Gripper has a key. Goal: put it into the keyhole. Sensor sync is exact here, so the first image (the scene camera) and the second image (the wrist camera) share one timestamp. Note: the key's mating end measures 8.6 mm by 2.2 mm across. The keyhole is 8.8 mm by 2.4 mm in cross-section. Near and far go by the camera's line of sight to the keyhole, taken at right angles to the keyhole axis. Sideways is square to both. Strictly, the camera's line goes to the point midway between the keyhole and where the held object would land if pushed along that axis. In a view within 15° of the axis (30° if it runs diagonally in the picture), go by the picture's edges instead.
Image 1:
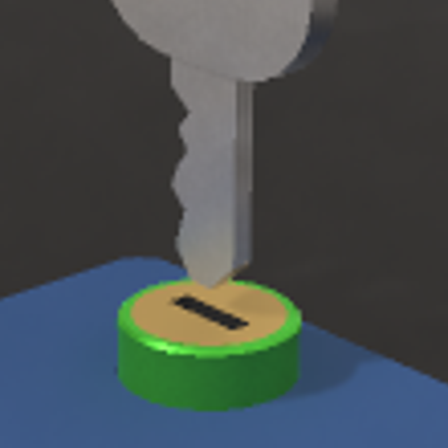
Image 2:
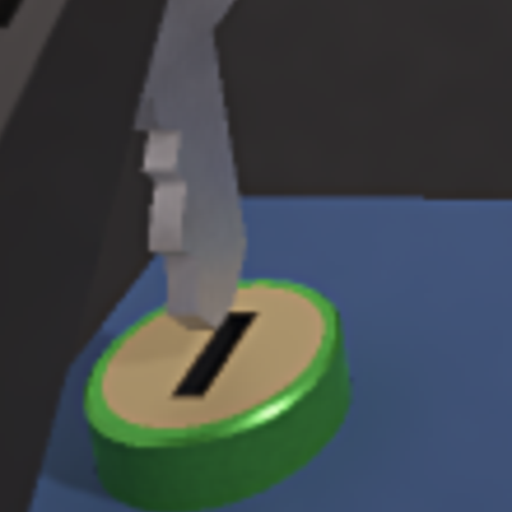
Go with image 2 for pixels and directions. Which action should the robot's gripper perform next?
It's lined up and straight, so guide it straight in.
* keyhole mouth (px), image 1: (209, 313)
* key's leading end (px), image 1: (209, 281)
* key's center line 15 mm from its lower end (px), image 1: (210, 130)
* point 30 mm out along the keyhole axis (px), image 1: (214, 5)
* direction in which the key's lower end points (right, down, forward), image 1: [-0.08, 0.91, 0.41]
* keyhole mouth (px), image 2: (215, 354)
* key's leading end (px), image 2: (210, 317)
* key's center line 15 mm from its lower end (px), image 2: (179, 137)
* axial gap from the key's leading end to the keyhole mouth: 3 mm
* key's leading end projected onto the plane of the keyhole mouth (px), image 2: (216, 354)
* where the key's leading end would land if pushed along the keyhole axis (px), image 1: (208, 313)
